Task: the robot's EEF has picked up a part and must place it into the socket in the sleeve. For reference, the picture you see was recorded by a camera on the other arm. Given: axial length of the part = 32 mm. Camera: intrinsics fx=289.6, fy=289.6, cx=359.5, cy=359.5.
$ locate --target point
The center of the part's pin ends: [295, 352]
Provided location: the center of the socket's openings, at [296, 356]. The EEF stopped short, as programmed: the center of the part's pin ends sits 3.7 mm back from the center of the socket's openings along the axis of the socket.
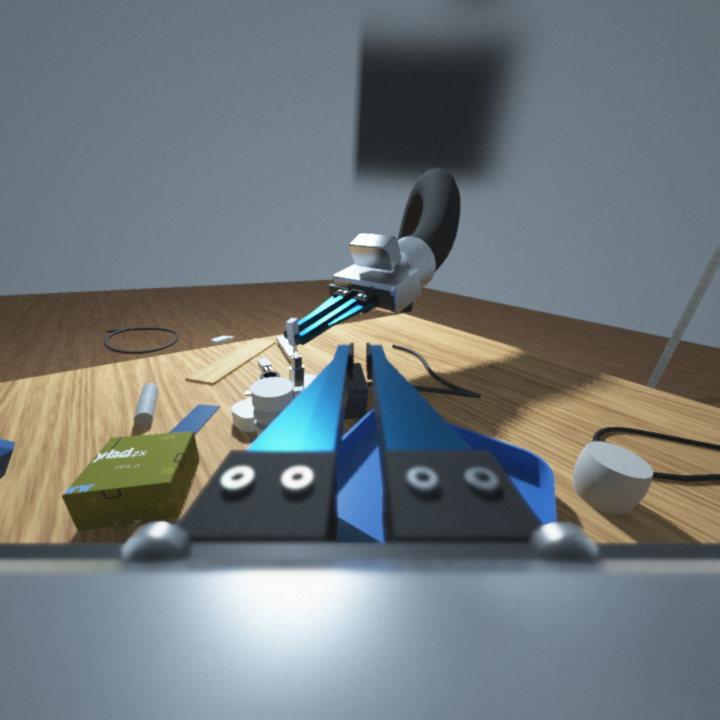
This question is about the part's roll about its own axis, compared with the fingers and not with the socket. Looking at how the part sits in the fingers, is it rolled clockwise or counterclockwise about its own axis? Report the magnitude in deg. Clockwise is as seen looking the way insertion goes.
Hard to tell from this view: somewhere between 32.0° clockwise and 33.0° counterclockwise. I'd look again from closer, or from another side.

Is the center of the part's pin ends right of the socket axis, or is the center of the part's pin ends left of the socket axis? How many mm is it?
Left, 1.0 mm

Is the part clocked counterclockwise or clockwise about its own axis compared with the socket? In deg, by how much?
Unclear from this view: probably between 12.0° clockwise and 53.0° counterclockwise. A closer look or another angle would help.

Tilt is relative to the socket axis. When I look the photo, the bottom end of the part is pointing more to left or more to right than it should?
right

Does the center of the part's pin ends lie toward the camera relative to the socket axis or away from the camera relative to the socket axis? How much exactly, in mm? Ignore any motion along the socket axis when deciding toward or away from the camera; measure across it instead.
Can't tell exactly from this view: somewhere between 2.0 mm toward and 9.0 mm away. I'd look again from closer, or from another side.

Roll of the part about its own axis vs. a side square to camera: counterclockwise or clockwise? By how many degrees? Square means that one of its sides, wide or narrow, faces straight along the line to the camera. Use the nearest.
Can't tell exactly from this view: probably between 67.0° clockwise and 2.0° clockwise. A closer look or another angle would help.
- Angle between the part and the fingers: 79.6°
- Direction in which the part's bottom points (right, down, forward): [-0.01, 0.88, 0.47]
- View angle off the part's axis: 64.2°
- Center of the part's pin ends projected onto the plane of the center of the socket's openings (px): [295, 356]
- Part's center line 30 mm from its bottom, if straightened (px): [294, 322]
